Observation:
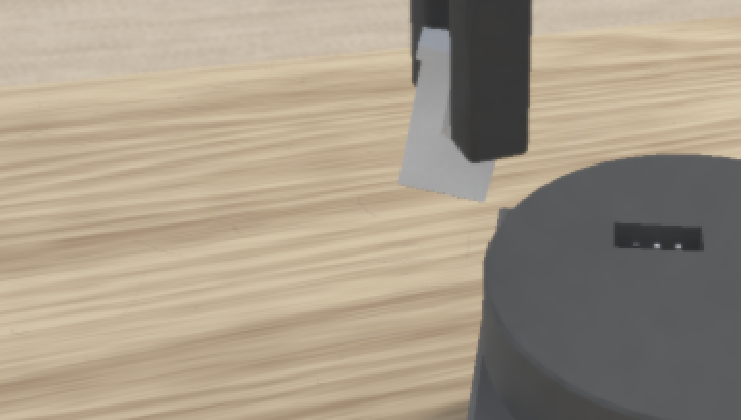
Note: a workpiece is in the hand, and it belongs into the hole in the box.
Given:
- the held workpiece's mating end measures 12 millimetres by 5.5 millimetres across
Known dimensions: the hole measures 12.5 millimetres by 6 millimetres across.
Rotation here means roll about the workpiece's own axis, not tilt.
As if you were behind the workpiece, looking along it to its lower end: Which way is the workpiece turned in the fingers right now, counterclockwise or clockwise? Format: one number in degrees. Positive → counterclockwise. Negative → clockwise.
-25
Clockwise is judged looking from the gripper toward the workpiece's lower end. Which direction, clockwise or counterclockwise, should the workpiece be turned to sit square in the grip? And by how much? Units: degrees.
Counterclockwise, 25°
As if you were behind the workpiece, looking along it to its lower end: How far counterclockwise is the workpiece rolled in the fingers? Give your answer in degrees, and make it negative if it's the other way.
-25
